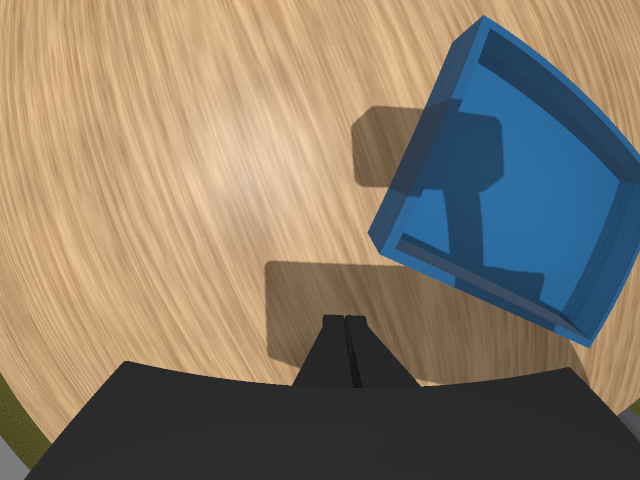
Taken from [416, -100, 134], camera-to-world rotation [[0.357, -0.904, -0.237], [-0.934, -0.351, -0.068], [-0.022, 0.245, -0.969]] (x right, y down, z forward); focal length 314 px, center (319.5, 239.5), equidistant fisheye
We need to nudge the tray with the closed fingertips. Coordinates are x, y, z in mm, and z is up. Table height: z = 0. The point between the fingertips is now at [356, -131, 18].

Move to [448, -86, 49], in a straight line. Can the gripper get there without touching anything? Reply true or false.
true
